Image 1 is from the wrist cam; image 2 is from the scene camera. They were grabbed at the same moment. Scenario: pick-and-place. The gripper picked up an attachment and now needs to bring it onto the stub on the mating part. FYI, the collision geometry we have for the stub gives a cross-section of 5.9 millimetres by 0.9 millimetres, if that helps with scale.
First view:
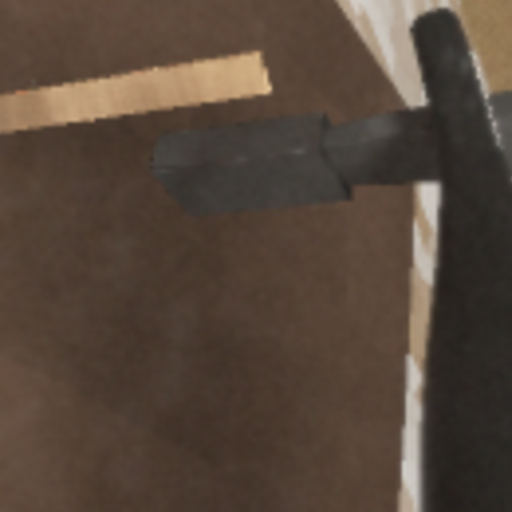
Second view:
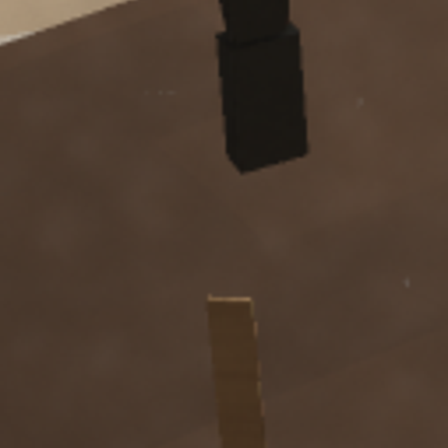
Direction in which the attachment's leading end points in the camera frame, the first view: [-0.88, 0.12, 0.45]

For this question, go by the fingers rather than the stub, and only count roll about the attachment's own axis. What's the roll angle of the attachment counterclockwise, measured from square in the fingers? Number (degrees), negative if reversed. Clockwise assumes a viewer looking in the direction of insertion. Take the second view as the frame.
11
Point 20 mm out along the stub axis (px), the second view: (217, 169)
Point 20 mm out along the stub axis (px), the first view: (406, 50)
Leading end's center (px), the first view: (173, 176)
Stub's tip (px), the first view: (265, 71)
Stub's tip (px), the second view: (229, 298)
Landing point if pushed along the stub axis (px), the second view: (268, 157)
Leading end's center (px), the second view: (267, 156)
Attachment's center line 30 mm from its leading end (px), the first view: (432, 145)
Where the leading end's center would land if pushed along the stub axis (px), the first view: (171, 176)
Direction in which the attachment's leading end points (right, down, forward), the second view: [0.01, 0.78, 0.63]
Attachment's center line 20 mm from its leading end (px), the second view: (257, 30)
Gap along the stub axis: 0.2 mm
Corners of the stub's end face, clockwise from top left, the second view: (207, 295), (252, 297), (251, 301), (206, 299)

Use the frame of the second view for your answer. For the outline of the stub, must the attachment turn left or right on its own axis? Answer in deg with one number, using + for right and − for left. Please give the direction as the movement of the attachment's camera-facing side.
-32

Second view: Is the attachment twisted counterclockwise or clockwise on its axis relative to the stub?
Counterclockwise

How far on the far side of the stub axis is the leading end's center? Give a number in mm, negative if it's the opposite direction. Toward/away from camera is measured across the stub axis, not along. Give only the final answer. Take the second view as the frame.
31.6

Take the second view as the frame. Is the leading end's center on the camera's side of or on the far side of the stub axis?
Far side
